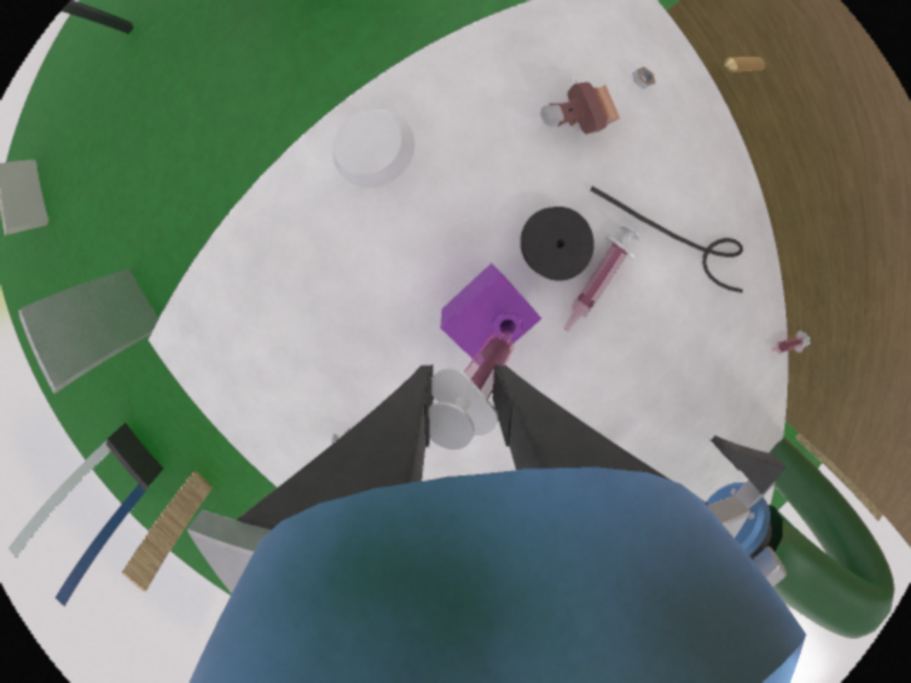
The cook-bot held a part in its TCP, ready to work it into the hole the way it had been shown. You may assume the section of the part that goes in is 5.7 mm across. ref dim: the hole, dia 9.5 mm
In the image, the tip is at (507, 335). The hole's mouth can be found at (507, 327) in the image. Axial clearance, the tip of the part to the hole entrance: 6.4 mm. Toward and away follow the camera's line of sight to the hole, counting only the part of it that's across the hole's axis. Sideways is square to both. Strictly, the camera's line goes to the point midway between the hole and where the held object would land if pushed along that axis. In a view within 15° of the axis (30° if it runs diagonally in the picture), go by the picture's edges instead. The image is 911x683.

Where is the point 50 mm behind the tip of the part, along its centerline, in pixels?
(482, 373)

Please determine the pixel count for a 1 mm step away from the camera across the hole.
1.7

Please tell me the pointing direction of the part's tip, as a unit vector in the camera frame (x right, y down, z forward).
[0.35, -0.33, 0.88]

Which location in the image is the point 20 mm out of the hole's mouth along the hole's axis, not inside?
(514, 339)

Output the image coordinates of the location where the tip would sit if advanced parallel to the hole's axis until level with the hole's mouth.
(505, 331)

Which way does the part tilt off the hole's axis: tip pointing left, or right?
right

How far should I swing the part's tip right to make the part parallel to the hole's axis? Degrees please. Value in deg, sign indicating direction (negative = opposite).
-18

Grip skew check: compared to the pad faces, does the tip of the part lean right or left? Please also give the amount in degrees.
right, 21°

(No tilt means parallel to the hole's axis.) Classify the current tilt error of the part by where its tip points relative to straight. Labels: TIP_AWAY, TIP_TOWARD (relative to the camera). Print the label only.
TIP_AWAY

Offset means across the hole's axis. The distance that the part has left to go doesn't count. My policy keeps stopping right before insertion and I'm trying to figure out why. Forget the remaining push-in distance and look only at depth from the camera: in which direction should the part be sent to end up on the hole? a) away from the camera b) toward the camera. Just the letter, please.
b

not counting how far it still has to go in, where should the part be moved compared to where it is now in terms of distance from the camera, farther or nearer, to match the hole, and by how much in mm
nearer, 1.5 mm
